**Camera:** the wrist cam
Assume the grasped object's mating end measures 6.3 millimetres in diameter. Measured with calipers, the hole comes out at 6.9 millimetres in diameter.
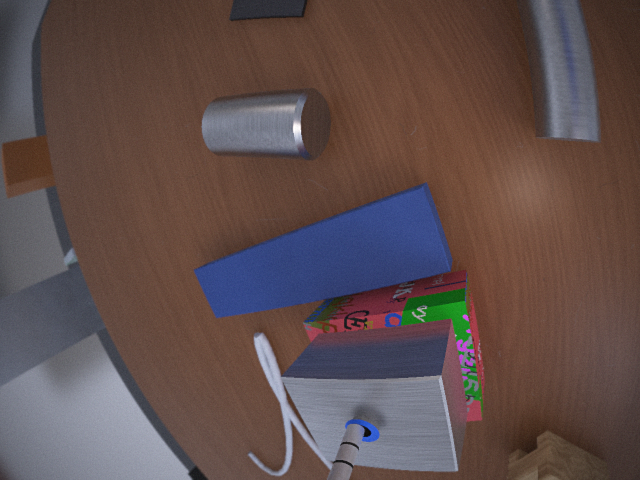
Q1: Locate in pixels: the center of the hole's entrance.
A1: (362, 430)
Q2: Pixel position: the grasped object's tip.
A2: (356, 427)
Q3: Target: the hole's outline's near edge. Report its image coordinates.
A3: (364, 426)
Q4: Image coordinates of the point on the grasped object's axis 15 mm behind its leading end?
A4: (344, 461)
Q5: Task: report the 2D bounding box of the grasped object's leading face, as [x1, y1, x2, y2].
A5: [350, 423, 362, 430]
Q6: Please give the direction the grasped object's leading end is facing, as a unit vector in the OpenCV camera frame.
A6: [0.32, -0.30, 0.90]
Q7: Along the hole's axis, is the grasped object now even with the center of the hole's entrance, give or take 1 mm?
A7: Yes
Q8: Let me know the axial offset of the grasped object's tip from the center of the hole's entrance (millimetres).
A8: 0
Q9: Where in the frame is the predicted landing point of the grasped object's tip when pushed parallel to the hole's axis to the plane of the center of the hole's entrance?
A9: (356, 426)
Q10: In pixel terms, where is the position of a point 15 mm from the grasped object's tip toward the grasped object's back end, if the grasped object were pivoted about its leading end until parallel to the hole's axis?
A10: (338, 459)
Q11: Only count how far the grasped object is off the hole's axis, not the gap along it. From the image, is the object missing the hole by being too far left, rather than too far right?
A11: Yes
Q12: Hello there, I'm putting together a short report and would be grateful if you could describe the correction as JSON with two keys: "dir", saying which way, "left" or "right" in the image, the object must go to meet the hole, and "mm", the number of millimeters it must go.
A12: {"dir": "right", "mm": 2}
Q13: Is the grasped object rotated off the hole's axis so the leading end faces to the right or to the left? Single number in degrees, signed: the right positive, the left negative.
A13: -8
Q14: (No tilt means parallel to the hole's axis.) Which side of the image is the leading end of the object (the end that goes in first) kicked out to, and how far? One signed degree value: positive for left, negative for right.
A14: 8°
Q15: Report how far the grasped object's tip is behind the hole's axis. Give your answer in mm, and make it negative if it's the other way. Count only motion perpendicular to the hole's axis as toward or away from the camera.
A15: -1
